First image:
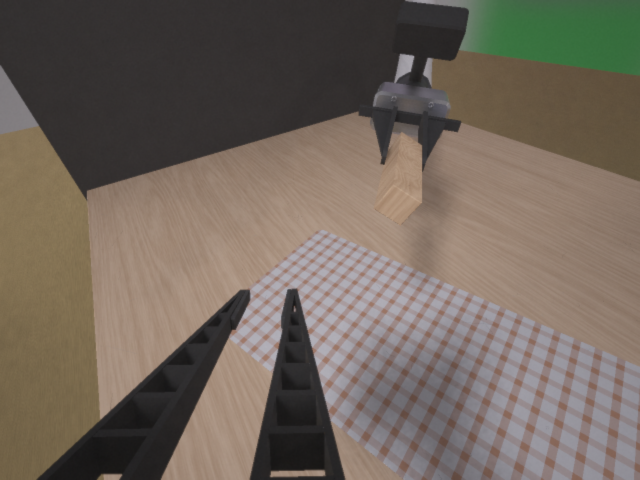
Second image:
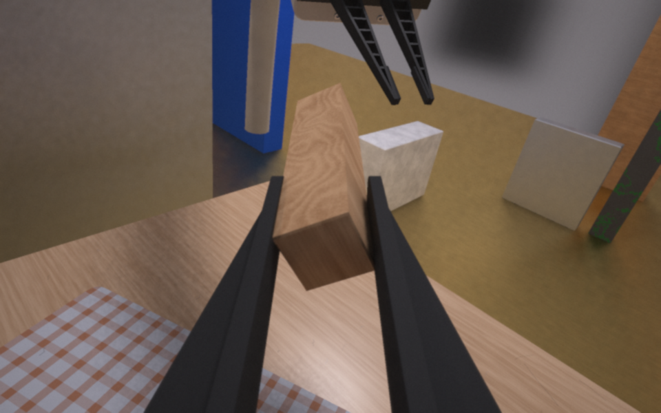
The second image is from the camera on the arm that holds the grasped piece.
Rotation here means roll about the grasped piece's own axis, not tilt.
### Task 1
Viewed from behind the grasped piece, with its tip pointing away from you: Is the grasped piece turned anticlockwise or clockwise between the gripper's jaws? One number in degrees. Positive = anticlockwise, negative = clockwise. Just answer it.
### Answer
23
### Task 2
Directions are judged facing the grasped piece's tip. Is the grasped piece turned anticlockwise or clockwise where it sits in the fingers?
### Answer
clockwise
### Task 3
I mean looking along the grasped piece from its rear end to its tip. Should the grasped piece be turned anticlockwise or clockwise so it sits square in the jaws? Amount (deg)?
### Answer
23 deg clockwise
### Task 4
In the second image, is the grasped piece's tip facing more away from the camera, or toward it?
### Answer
away
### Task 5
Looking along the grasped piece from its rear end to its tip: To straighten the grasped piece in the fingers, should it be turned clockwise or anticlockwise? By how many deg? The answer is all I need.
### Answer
23 deg clockwise
